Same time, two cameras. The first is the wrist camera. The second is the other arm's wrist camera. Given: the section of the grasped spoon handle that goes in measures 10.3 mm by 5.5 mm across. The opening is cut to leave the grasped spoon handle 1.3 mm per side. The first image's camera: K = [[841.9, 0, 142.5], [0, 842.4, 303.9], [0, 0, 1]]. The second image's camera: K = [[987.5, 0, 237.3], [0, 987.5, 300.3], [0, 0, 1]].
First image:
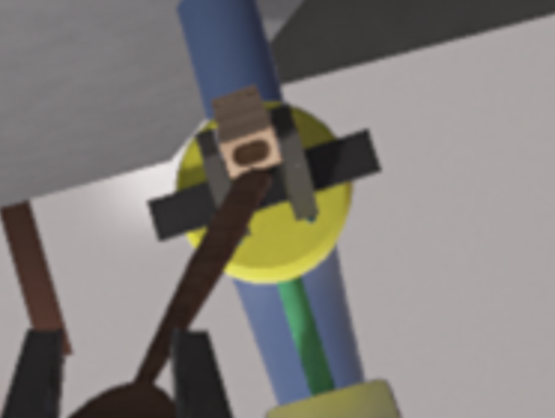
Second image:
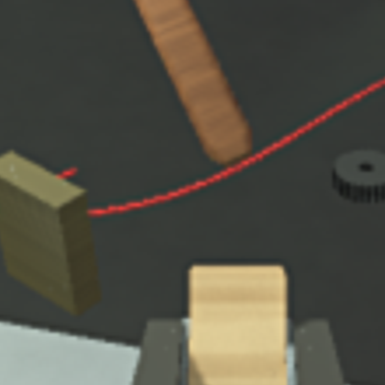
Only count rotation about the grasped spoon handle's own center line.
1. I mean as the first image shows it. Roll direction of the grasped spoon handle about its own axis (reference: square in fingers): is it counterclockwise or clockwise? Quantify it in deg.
counterclockwise, 18°
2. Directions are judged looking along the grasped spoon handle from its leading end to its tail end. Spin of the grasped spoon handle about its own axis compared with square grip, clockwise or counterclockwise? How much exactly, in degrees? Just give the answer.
clockwise, 18°
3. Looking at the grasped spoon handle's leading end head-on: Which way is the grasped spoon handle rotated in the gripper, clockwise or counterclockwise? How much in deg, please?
clockwise, 18°
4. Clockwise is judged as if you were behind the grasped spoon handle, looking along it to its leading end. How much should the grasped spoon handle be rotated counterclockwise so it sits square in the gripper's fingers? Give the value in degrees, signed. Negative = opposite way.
-18
